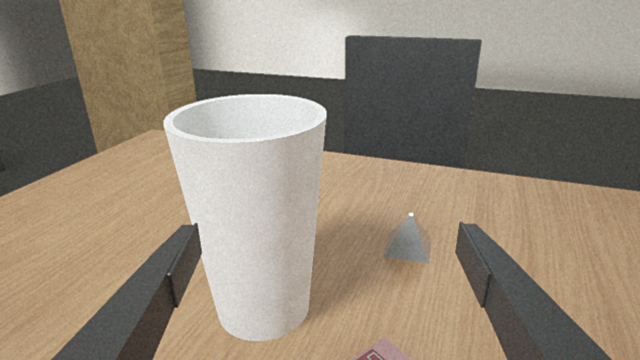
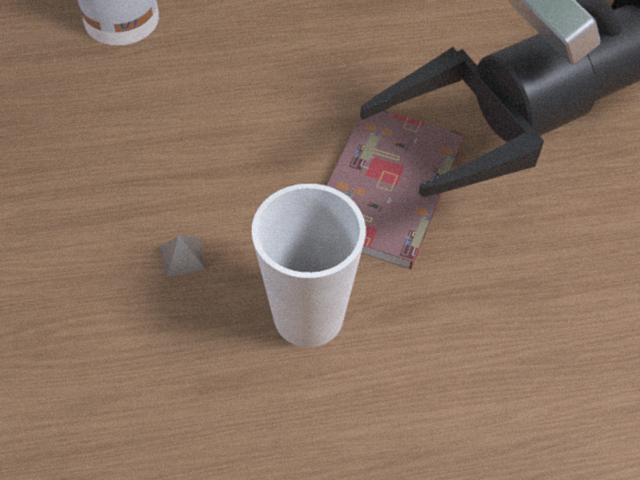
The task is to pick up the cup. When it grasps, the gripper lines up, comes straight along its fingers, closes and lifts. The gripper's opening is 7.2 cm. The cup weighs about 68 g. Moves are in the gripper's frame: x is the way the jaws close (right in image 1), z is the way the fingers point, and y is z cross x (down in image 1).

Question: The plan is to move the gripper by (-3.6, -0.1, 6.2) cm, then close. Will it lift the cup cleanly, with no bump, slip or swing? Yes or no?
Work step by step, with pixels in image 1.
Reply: Open fingertips: (153, 154) and (327, 153)
Their height above the table: 9.9 cm
Way in: clear.
The fingers overlap it by 1.5 cm from their tips.
They meet a corner or a slope.
That's too steep for friction to hold.
Answer: No

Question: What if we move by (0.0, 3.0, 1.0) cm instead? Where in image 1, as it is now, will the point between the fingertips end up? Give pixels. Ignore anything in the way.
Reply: (329, 298)

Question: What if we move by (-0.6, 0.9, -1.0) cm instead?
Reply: (307, 286)
